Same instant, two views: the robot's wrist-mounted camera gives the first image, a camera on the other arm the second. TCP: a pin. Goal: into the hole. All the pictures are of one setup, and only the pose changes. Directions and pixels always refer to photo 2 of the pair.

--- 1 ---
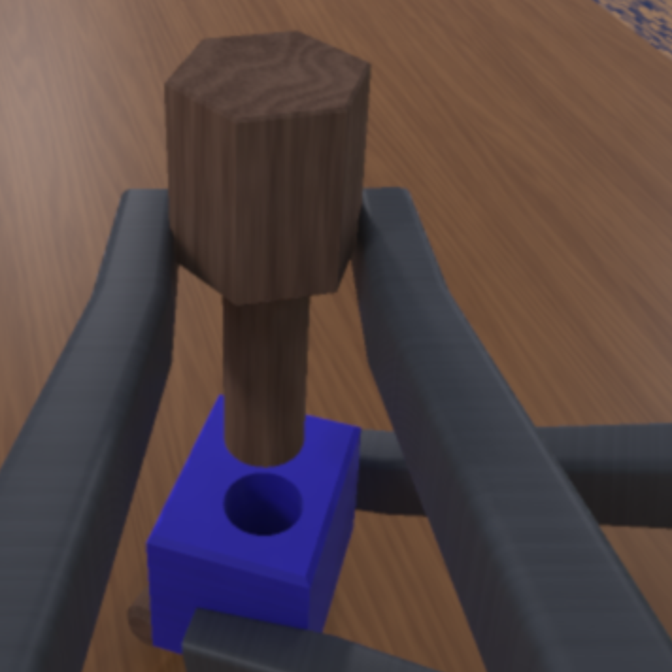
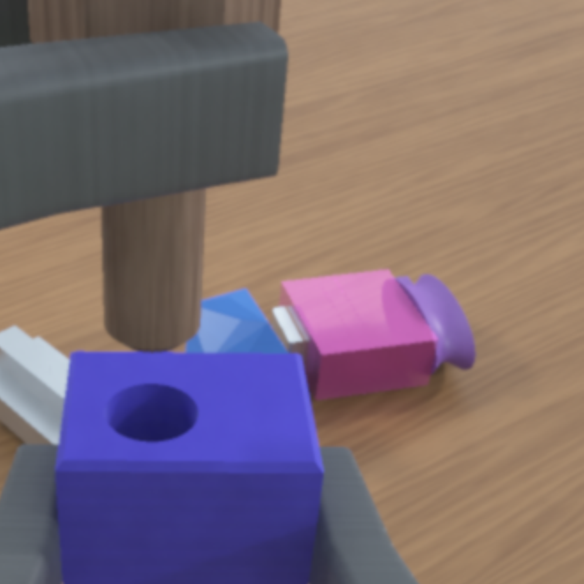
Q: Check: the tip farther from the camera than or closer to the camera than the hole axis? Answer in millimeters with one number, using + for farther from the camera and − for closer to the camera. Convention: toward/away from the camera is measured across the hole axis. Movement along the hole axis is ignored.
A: 0.0
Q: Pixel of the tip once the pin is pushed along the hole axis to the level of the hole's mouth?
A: [151, 411]

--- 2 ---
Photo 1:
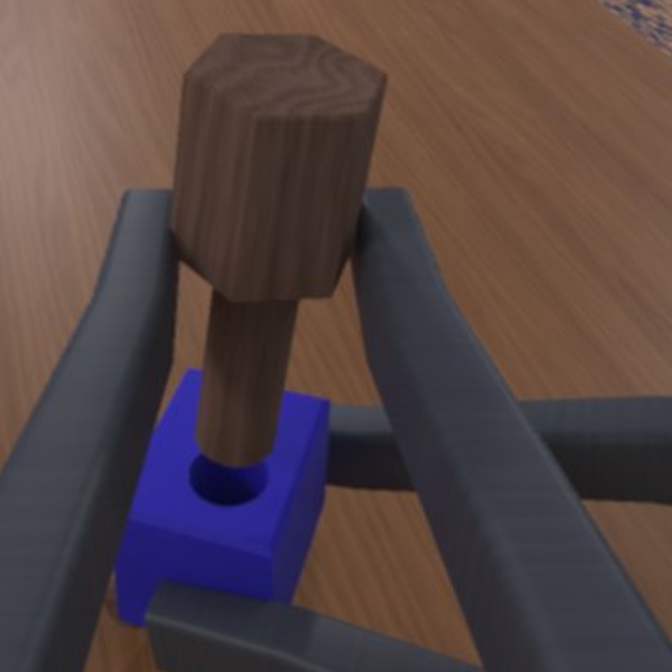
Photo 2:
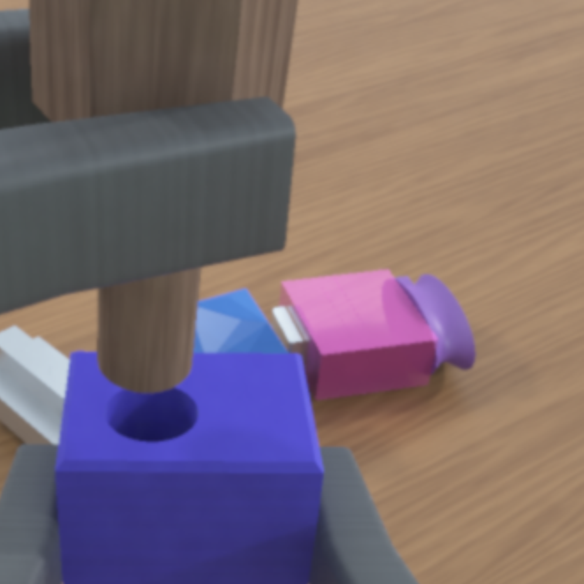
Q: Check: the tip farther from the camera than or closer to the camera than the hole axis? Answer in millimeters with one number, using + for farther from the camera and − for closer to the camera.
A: -1.3
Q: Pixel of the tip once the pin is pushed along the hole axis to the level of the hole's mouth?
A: [144, 417]

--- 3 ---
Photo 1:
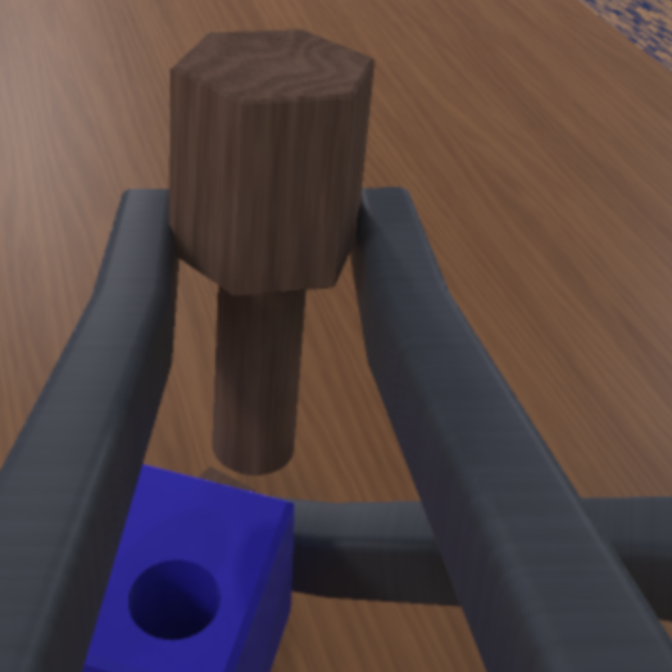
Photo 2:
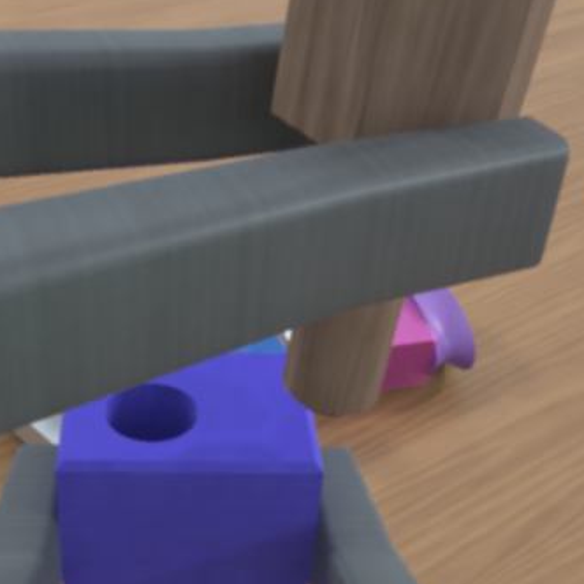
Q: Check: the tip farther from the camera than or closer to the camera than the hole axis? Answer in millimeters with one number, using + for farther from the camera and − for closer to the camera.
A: -1.9
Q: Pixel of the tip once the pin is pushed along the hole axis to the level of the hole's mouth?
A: [322, 432]

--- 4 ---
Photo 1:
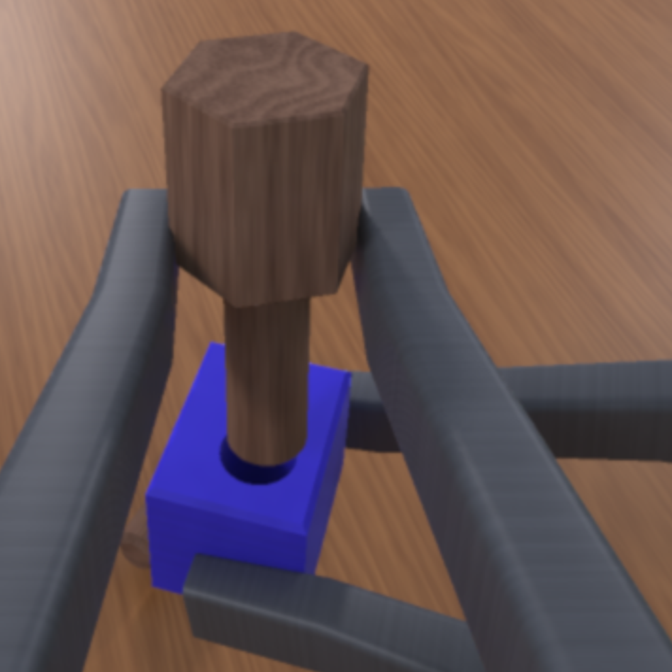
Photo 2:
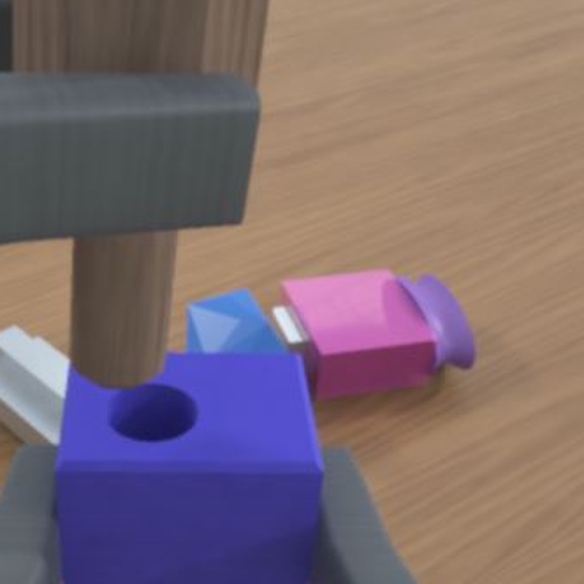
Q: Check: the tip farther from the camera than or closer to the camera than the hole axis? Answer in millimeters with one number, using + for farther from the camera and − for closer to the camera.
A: -2.7
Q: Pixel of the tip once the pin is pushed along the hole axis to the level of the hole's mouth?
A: [117, 423]

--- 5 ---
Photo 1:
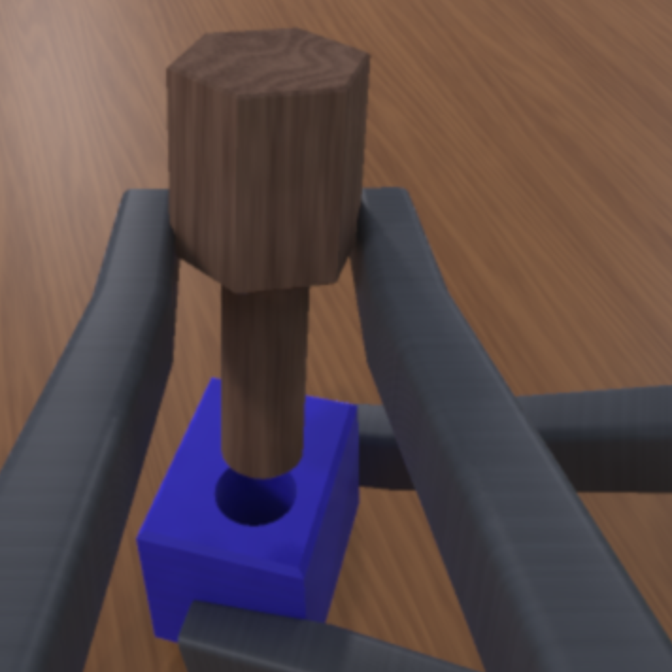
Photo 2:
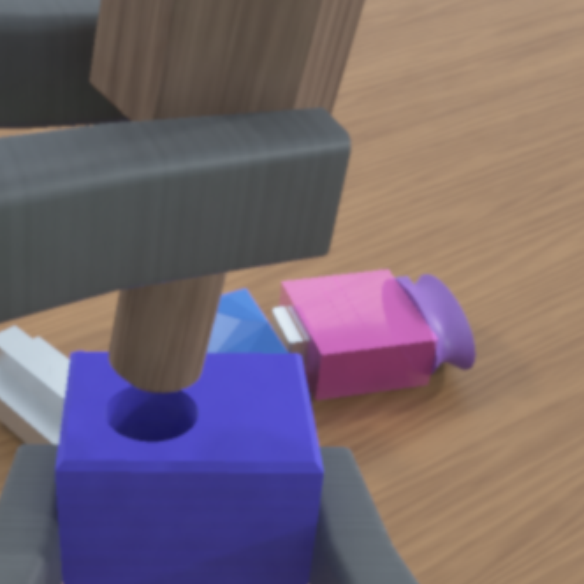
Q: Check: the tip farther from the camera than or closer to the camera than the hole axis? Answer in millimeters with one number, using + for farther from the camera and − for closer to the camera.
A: -1.6
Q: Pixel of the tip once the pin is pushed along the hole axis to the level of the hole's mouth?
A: [152, 418]

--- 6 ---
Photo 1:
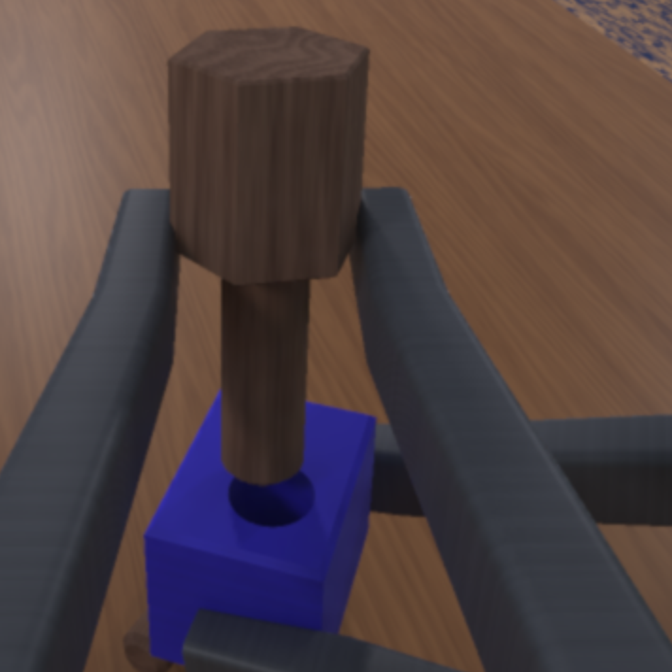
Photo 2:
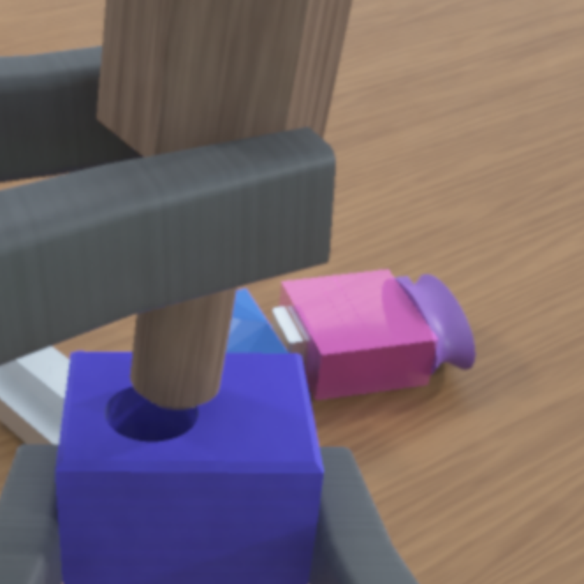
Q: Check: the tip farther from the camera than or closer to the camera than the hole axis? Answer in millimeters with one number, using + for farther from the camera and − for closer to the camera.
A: 2.7
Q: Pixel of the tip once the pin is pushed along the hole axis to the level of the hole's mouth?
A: [173, 401]
